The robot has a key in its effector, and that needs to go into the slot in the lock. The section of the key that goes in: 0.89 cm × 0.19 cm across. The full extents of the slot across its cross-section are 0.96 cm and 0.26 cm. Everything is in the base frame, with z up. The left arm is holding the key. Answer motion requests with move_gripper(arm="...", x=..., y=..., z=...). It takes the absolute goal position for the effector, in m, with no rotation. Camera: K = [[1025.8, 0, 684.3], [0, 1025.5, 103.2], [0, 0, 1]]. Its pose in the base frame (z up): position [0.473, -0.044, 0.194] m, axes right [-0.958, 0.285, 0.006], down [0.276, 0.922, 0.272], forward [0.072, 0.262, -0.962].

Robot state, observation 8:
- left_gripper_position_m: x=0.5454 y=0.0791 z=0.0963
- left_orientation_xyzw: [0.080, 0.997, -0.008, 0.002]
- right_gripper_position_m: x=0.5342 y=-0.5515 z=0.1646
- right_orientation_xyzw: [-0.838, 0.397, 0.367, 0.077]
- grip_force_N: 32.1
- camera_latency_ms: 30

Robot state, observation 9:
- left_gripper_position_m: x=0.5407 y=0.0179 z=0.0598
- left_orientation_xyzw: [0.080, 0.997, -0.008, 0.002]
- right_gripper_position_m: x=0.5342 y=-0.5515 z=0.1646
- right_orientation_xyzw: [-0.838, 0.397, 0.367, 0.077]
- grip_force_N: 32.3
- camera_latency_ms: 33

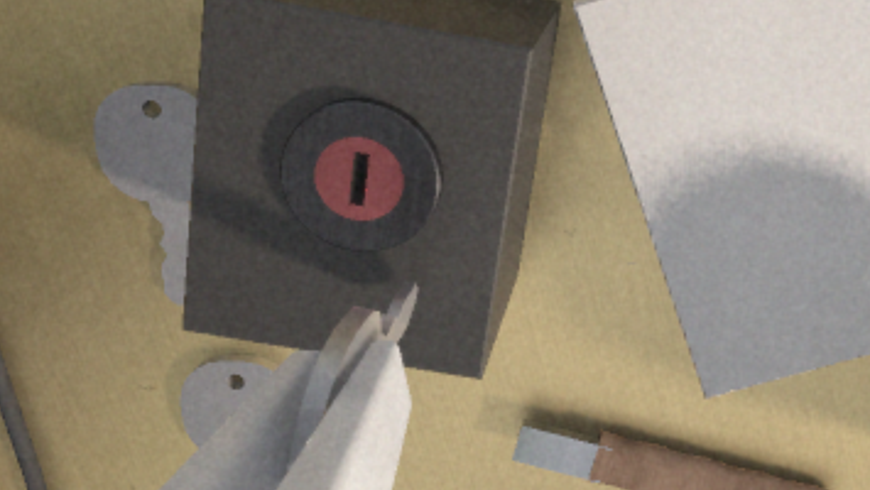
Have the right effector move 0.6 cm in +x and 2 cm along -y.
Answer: move_gripper(arm="right", x=0.5402, y=-0.5715, z=0.1646)
